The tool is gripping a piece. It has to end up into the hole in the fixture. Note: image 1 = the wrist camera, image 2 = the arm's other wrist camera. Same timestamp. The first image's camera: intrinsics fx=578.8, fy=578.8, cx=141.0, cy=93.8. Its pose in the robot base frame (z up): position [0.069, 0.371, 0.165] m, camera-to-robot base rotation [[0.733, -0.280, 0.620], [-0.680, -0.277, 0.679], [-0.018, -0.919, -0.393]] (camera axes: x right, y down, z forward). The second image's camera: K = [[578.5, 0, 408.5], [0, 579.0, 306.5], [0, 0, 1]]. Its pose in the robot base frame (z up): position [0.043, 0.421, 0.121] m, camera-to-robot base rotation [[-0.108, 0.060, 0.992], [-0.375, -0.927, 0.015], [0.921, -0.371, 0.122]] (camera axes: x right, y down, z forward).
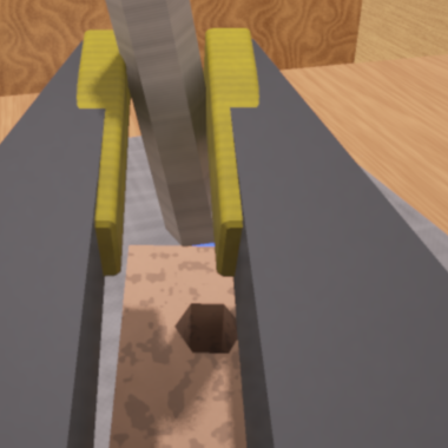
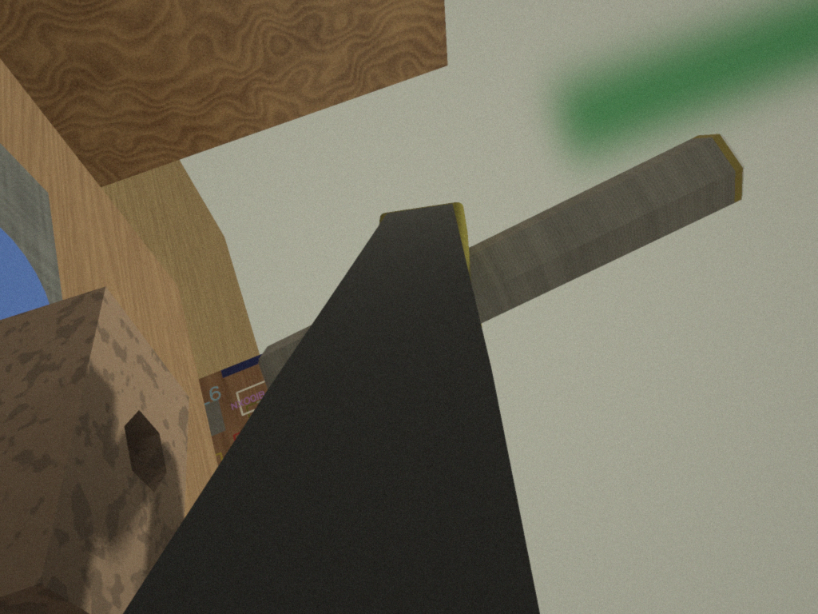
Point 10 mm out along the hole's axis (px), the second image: (217, 426)
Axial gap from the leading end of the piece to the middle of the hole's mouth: 19.4 mm
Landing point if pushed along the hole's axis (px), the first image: (196, 313)
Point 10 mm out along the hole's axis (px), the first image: (211, 284)
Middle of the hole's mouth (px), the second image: (146, 450)
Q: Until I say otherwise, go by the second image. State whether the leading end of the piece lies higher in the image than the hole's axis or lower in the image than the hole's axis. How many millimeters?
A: 3.4 mm higher
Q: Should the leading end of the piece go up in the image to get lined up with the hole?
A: No
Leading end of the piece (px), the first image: (198, 226)
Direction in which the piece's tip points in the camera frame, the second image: [-0.90, 0.43, 0.09]
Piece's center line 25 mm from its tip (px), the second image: (437, 303)
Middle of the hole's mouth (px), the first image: (208, 327)
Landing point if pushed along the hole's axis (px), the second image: (140, 426)
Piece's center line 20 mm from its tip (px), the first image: (174, 119)
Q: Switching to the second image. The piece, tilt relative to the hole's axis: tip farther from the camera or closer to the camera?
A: Farther
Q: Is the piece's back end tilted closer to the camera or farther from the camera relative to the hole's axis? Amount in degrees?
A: 8.7° closer
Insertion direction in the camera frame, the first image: [0.02, 0.88, 0.48]
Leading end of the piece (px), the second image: (276, 381)
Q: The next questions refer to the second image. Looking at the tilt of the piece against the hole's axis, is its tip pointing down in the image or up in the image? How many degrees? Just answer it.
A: 7.0° down
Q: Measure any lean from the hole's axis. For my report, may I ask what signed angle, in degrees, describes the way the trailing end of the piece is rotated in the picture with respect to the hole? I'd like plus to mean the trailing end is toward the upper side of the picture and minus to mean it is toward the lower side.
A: +7.0°
